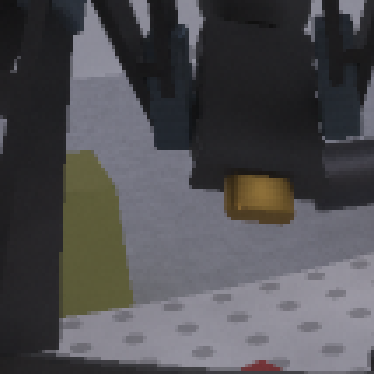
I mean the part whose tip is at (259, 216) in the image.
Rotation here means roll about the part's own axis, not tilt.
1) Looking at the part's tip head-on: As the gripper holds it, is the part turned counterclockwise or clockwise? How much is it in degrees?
Clockwise, 18.0°
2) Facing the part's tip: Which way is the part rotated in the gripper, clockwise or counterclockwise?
Clockwise
